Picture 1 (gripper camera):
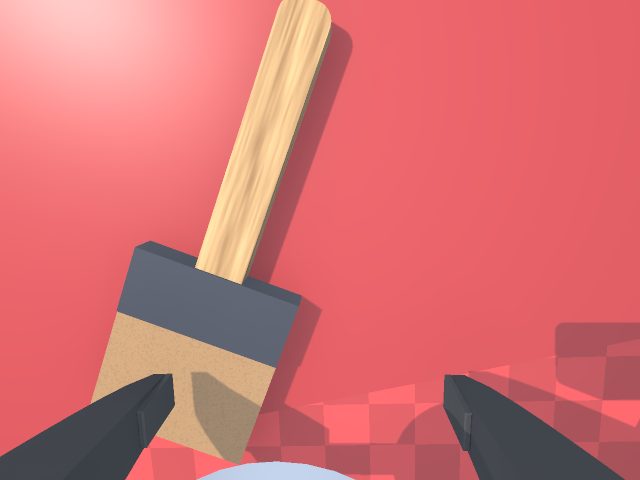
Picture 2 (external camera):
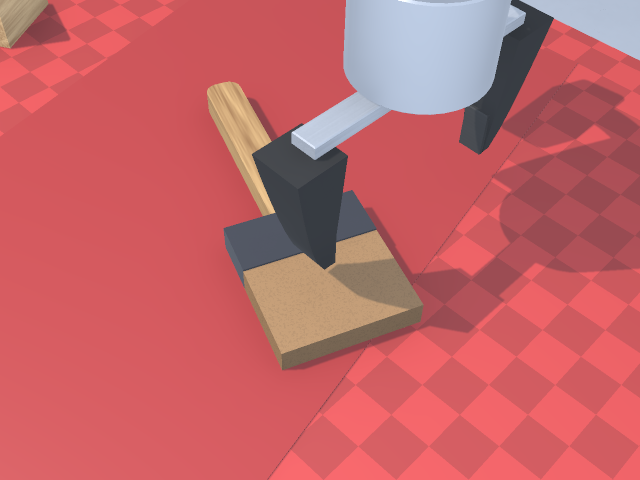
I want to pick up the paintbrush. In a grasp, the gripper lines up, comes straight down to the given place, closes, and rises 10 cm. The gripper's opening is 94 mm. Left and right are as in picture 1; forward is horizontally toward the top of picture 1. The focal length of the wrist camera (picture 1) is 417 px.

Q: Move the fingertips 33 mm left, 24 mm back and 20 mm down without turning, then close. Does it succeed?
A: No
